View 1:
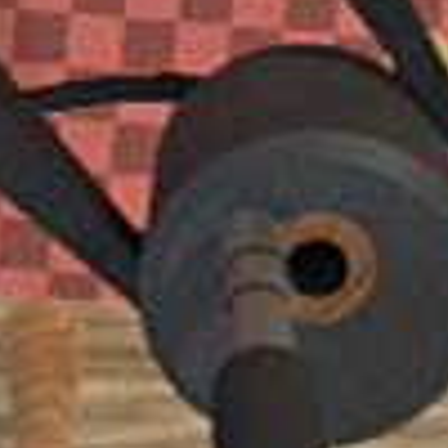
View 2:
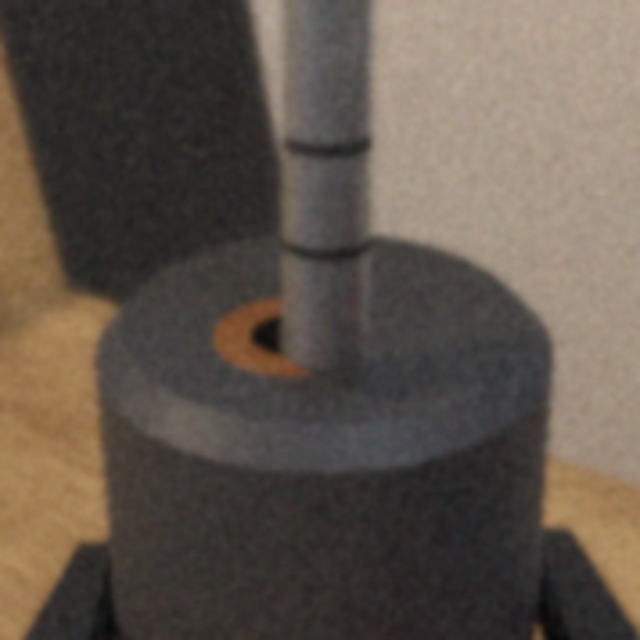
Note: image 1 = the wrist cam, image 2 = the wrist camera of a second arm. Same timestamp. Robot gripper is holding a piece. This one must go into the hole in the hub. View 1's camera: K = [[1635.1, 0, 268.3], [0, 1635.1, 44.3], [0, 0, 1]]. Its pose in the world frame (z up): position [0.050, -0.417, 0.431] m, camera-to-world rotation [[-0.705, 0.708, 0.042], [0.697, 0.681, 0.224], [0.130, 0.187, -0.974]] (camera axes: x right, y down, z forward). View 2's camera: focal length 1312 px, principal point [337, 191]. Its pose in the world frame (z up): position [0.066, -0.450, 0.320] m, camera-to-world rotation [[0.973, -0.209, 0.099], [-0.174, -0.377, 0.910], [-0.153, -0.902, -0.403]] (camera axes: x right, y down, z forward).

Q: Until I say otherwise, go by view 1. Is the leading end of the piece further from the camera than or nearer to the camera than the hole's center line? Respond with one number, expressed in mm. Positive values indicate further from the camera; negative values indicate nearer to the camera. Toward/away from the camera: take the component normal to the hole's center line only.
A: -5.7
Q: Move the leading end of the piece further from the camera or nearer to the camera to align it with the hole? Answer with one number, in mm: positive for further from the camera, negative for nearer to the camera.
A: 5.7
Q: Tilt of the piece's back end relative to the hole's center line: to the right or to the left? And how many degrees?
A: 1° right
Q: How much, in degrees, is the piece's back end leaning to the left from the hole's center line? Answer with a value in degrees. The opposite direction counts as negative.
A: -1
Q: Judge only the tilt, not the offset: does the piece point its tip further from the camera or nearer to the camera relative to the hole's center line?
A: nearer
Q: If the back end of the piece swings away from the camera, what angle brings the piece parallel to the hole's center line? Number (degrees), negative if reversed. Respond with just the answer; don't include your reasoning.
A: -4
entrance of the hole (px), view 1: [316, 268]
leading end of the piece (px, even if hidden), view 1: [251, 232]
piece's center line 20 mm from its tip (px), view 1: [259, 332]
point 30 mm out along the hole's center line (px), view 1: [333, 412]
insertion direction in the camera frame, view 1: [-0.02, -0.29, 0.96]
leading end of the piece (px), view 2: [326, 361]
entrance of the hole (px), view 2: [292, 334]
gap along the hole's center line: 2.4 mm
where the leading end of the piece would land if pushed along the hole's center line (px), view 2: [326, 388]
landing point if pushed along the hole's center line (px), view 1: [250, 223]
